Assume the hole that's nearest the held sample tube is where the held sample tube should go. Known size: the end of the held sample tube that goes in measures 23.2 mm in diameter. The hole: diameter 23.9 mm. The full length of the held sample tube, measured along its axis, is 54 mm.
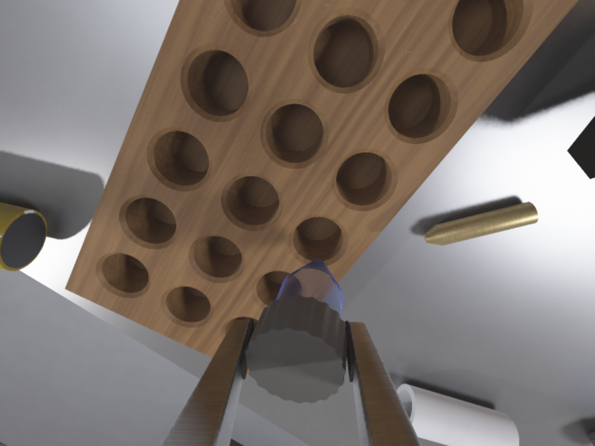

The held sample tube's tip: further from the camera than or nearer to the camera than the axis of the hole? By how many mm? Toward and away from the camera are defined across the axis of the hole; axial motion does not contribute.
3 mm further
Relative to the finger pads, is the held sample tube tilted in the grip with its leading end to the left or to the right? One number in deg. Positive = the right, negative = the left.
8
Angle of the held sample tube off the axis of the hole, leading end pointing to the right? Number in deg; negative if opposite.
8
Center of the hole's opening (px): (318, 241)
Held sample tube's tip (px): (318, 264)
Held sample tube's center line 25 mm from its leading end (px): (309, 302)
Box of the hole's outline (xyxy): [292, 218, 343, 263]
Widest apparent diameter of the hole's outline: 51 px
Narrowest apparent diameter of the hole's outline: 45 px
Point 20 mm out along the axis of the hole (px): (318, 265)
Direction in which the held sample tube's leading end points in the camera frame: [0.19, -0.42, 0.89]
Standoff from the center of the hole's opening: 15 mm
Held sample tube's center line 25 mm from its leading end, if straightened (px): (319, 302)
